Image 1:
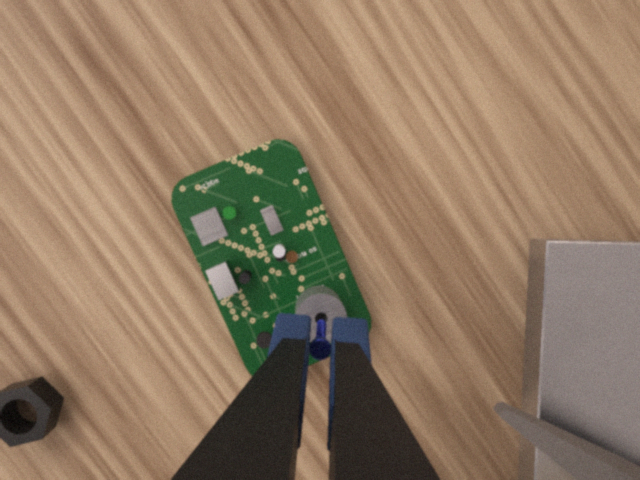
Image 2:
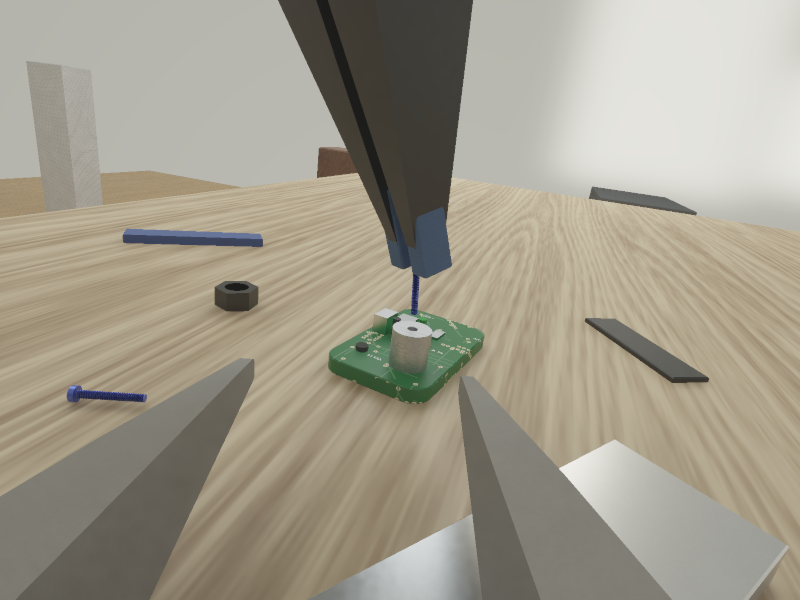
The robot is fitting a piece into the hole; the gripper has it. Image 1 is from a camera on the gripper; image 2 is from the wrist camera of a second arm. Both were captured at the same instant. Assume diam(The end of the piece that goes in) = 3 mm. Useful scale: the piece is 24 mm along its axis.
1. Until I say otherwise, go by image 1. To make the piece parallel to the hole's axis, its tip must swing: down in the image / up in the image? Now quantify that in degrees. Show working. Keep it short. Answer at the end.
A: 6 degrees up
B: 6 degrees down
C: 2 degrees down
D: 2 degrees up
Tip at (321, 324)
20 mm back along its center line: (320, 345)
If it were straight, that would be at (326, 342)
The difference has a component of 3.1 px down in the image
At about 3.7 px/mm, that's 3.1 / 3.7 = 0.8 mm
Its tail end leans asin(0.8 / 20) = 2° that way, so its tip points up in the image
=> C
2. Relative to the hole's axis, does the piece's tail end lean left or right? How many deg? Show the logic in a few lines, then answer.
Tip at (321, 324)
20 mm back along its center line: (320, 345)
If it were straight, that would be at (326, 342)
The difference has a component of 5.8 px left
At about 3.75 px/mm, that's 5.8 / 3.75 = 1.5 mm
Its tail end leans asin(1.5 / 20) = 4° that way, so its tip points right
=> Left, 4 degrees
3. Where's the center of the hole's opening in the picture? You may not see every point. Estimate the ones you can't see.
(321, 319)
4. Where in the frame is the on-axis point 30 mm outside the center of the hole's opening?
(328, 345)
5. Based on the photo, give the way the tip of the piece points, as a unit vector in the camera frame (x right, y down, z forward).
[0.03, -0.10, 0.99]
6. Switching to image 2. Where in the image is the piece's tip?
(414, 314)
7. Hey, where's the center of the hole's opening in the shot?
(412, 328)
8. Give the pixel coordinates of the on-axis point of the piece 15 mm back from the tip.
(416, 278)
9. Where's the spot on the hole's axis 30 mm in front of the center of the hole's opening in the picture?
(422, 258)
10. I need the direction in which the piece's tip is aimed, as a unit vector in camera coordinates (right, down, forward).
[-0.04, 0.95, 0.31]
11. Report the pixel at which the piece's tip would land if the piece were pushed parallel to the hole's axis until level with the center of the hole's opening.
(412, 328)
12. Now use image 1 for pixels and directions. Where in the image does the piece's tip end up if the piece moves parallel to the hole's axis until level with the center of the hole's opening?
(320, 319)
